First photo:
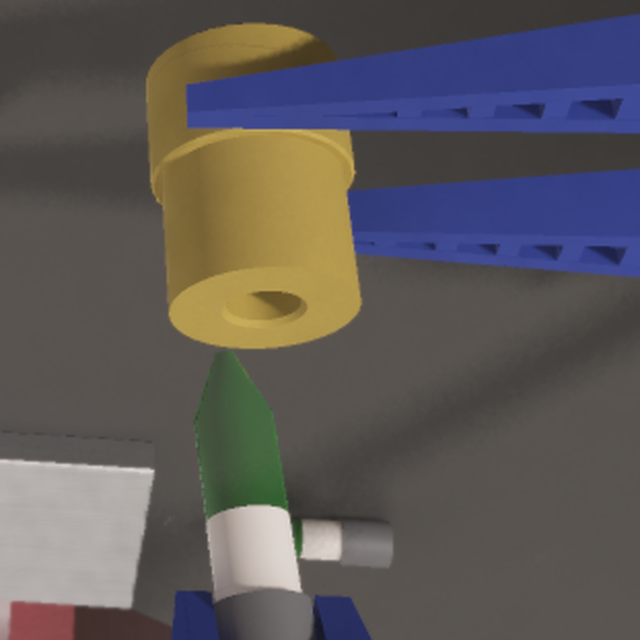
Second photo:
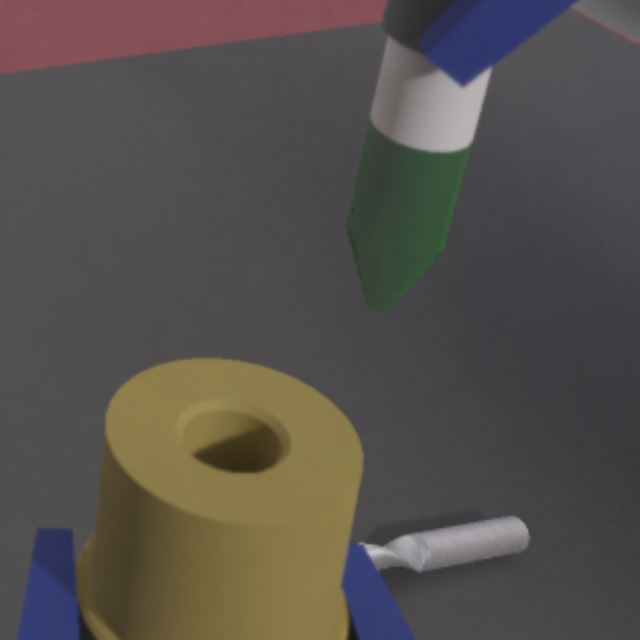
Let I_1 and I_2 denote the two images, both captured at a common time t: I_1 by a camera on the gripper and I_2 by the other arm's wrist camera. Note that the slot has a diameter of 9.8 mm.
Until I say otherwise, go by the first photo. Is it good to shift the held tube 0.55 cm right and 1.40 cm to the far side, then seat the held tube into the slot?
No. Tilt the held tube's back end 3° left, pivoting on its tip. Then make that move, and slide it straight in.
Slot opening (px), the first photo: [264, 309]
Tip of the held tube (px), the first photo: [224, 354]
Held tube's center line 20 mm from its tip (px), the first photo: [247, 516]
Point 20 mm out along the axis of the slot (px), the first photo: [278, 455]
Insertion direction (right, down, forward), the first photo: [-0.01, -0.84, 0.54]
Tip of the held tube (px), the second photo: [377, 304]
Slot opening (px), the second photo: [233, 435]
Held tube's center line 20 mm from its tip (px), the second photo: [420, 129]
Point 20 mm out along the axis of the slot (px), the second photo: [258, 260]
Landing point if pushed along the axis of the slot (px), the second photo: [359, 403]
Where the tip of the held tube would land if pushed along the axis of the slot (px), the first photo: [217, 265]
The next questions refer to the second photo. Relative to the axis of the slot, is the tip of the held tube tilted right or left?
Left
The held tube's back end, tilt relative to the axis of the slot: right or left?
Right
